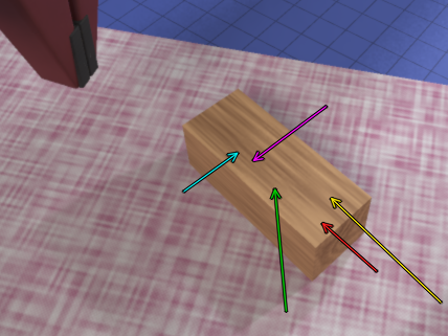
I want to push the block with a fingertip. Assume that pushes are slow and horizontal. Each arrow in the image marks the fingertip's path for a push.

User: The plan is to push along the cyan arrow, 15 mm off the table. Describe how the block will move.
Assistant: It slides, and turns clockwise by about 30° (seen from above).
